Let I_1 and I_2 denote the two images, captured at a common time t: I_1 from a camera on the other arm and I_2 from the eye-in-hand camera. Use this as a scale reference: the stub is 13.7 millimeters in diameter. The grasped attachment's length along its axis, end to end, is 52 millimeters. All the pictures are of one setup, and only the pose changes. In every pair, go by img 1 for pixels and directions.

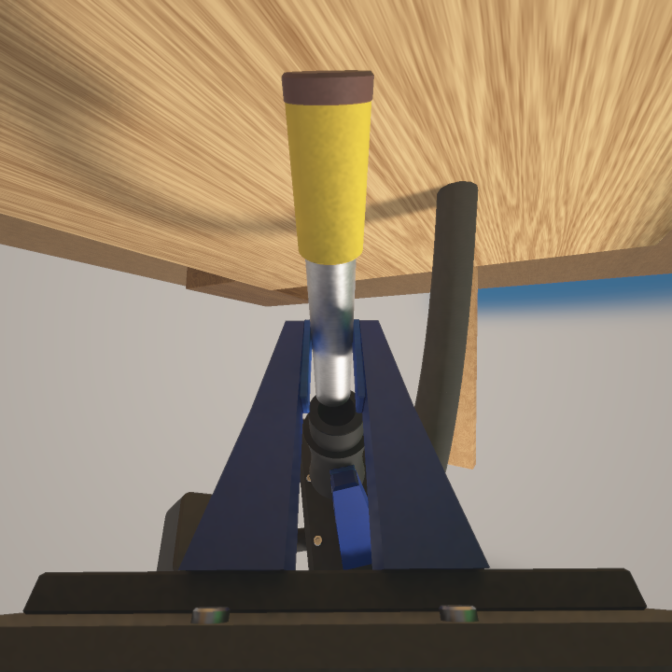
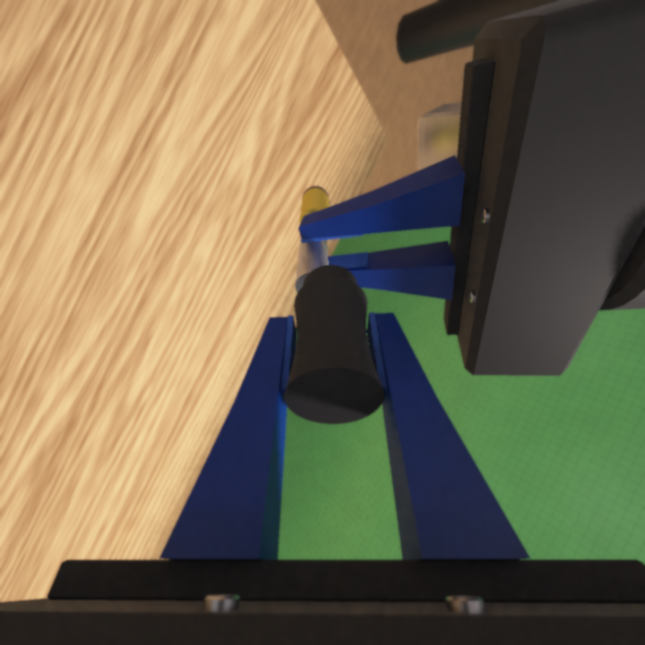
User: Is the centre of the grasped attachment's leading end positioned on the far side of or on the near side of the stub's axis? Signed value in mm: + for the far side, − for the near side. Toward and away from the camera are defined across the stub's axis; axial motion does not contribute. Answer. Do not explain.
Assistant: -7

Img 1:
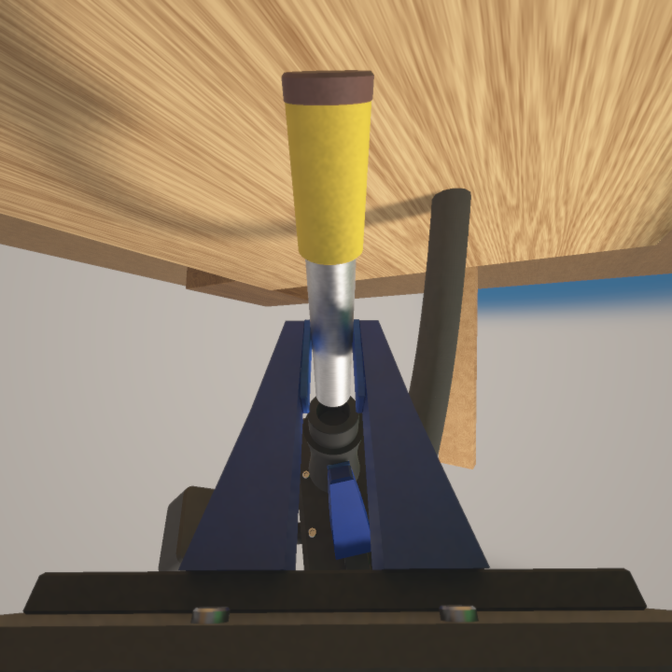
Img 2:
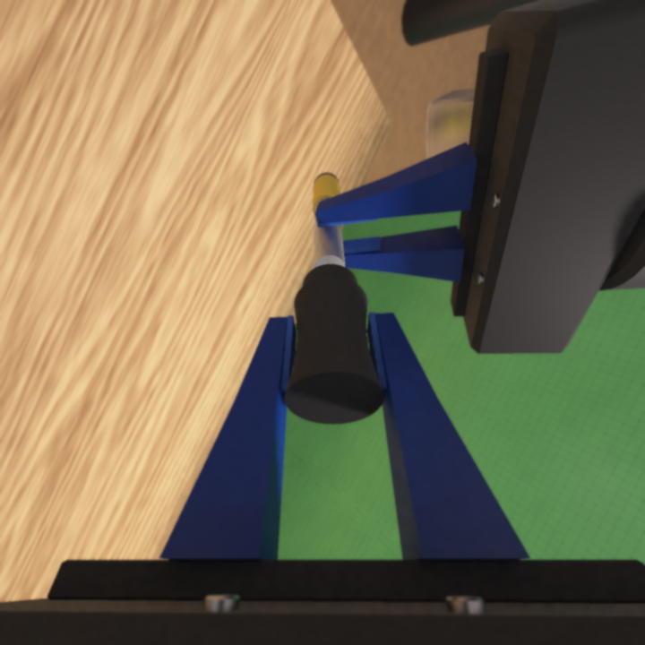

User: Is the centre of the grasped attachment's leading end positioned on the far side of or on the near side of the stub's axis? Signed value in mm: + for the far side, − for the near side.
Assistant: 0
